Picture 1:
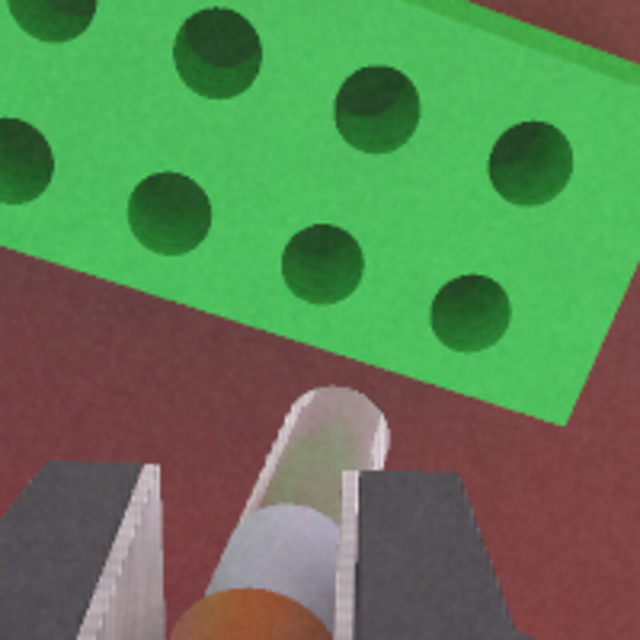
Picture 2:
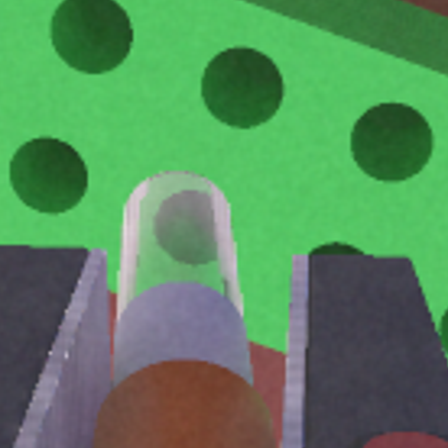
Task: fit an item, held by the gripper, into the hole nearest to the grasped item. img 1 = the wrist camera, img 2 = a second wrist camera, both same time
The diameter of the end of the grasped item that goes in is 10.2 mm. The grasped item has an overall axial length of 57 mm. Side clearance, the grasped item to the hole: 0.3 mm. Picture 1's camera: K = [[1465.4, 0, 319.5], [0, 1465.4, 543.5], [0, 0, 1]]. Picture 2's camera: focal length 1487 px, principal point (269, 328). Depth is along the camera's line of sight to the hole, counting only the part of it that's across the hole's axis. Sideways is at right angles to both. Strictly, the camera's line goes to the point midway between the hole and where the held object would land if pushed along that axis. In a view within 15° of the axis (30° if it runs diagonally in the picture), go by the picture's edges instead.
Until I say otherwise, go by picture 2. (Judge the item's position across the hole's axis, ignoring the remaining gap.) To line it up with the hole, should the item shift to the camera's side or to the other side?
the other side

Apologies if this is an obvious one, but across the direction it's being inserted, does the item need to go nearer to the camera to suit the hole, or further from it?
further

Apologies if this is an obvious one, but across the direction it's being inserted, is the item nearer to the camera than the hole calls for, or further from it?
nearer

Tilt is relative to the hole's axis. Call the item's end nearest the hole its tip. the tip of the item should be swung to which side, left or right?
right

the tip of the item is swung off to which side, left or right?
left
